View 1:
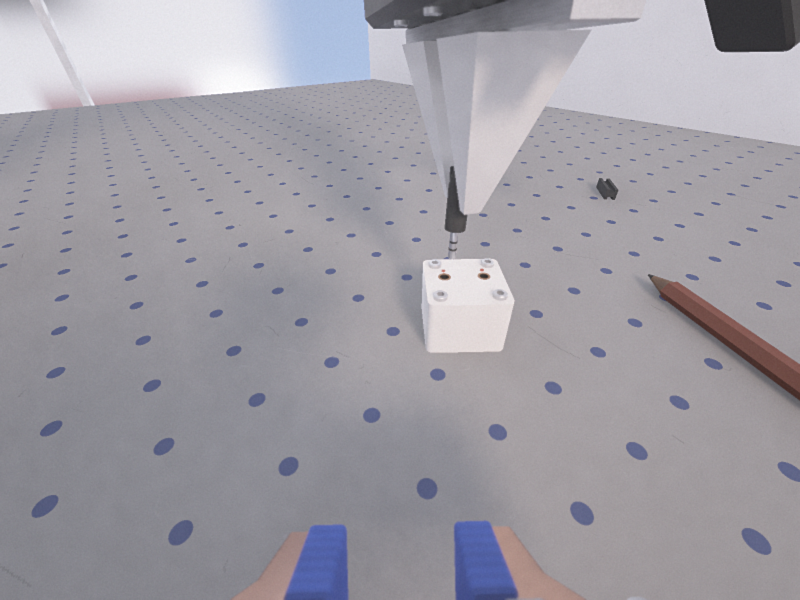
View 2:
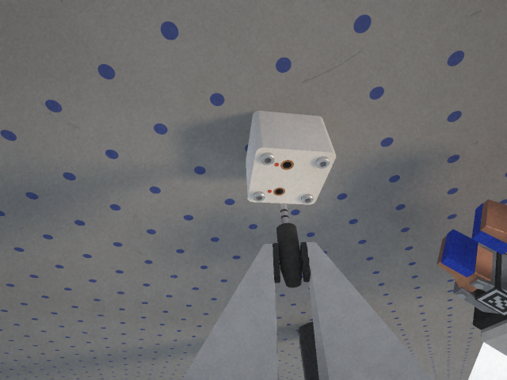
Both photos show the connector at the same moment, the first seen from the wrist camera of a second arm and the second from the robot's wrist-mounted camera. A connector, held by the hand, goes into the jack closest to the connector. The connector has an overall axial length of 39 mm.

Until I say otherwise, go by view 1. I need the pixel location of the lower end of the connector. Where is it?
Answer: x=451, y=257

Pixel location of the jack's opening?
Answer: x=444, y=276

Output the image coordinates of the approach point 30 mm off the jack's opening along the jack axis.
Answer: x=449, y=215

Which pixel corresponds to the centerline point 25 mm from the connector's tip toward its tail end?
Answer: x=457, y=203

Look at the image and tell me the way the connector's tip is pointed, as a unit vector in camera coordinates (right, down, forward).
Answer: [-0.01, 0.80, 0.60]

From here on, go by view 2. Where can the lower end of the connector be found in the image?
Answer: x=283, y=204

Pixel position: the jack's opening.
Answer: x=279, y=191

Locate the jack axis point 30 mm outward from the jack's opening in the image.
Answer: x=286, y=243

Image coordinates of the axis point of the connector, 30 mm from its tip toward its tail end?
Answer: x=290, y=262

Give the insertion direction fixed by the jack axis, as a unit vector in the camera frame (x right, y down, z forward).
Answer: [-0.05, -0.74, 0.67]

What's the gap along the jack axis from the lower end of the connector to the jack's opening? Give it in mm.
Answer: 10 mm

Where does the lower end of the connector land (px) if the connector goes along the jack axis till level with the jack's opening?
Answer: x=280, y=188

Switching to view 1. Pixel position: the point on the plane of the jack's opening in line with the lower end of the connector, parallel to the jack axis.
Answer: x=449, y=277

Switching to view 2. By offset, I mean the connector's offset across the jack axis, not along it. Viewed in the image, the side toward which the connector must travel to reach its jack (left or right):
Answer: Left

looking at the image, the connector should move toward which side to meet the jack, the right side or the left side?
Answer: the left side

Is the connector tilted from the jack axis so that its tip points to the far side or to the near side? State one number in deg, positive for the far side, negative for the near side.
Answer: 2
